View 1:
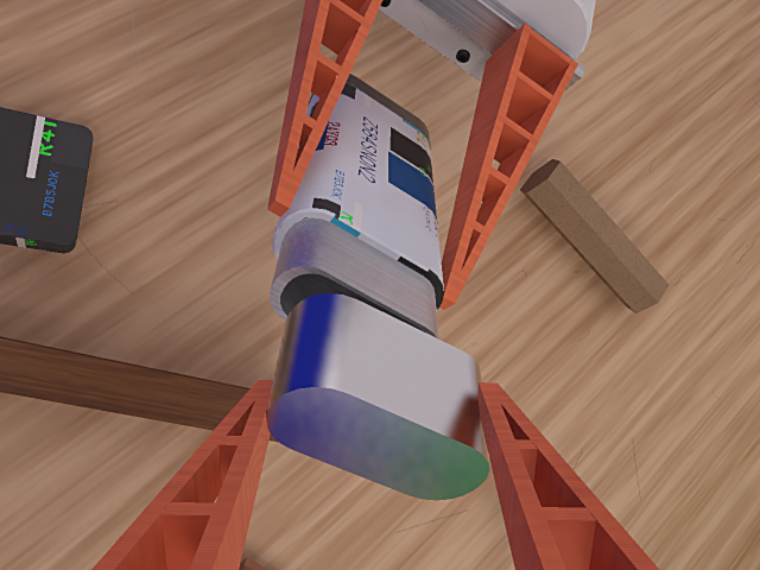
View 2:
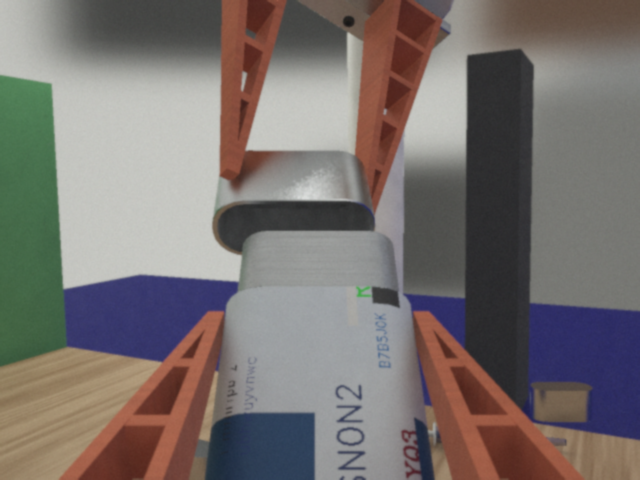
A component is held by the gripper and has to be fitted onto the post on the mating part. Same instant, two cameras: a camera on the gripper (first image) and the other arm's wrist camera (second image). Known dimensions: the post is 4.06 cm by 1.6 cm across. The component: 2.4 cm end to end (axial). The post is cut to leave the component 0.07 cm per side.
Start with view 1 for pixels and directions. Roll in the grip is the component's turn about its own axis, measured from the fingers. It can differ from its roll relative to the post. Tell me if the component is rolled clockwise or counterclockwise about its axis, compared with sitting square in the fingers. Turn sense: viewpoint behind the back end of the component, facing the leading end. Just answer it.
Clockwise

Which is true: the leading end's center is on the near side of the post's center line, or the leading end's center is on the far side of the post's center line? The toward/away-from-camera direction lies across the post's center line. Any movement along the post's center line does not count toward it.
Far side

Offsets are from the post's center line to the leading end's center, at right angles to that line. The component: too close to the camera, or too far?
Too far

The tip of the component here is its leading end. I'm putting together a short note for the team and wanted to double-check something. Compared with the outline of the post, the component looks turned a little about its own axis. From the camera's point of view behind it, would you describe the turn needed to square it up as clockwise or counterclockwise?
Clockwise

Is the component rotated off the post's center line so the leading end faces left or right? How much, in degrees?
Right, 1°

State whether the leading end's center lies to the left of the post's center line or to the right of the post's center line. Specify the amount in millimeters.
Right, 6.5 mm

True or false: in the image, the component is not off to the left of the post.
True

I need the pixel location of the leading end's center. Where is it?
[385, 353]

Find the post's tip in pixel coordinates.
[356, 324]

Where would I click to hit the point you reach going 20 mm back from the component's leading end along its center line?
[381, 429]

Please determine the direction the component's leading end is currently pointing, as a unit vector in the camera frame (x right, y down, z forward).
[0.05, -0.66, 0.75]

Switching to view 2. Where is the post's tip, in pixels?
[318, 251]

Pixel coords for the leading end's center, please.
[294, 229]

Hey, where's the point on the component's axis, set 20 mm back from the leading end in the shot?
[293, 186]

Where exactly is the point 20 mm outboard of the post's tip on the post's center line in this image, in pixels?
[317, 201]

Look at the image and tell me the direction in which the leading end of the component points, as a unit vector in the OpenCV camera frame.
[0.04, 0.65, -0.76]

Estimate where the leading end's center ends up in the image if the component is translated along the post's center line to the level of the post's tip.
[293, 247]

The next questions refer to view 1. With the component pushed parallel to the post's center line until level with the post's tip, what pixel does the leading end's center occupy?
[385, 332]

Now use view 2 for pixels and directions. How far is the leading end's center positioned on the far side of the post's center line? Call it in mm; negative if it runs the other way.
-1.6
